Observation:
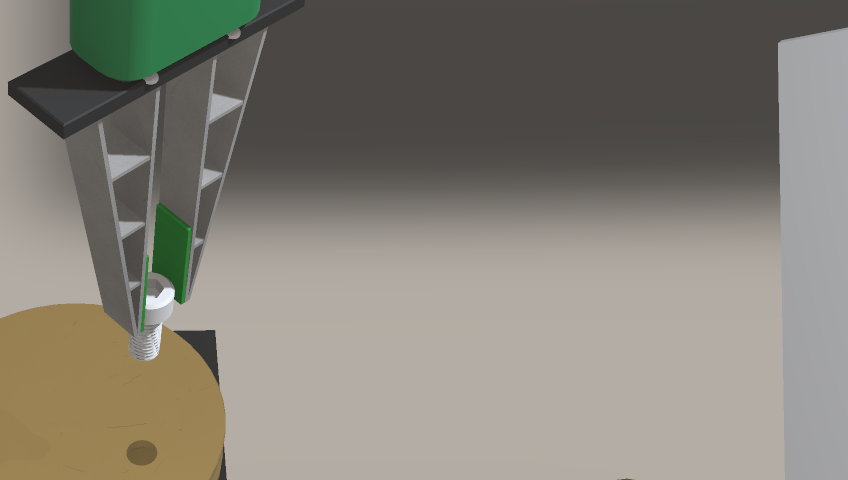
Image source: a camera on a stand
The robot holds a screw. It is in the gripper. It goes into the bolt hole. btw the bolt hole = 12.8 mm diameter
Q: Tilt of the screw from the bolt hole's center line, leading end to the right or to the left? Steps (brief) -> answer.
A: Leading end at (143, 350)
30 mm back along its center line: (148, 298)
If it were straight, that would be at (146, 299)
The difference has a component of 2.3 px to the right
At about 2.76 px/mm, that's 2.3 / 2.76 = 0.8 mm
Its rear end leans asin(0.8 / 30) = 2° that way, so its leading end points to the left
=> Left
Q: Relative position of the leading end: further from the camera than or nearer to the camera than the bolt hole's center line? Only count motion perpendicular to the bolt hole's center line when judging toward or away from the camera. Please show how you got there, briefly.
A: Leading end at (143, 350), bolt hole at (141, 452)
Gap along the axis ≈ 68.1 mm
Pushed straight in, it lands at (139, 450)
Its miss has a component of 2.0 px further from the camera
Scale that way ≈ 1.99 px/mm
Offset = 2.0 / 1.99 = 1.0 mm
=> Further
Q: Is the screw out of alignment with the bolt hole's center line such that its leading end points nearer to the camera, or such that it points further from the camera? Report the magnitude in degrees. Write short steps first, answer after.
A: If it were straight, the screw would be seen about 38° from end-on
It's seen about 40° from end-on
Its rear end leans 40 - 38 = 2° further from the camera, so its leading end points nearer to the camera
=> Nearer, 2°
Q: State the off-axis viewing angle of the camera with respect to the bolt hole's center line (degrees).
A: 34°
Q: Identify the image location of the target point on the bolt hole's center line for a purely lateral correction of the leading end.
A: (146, 352)
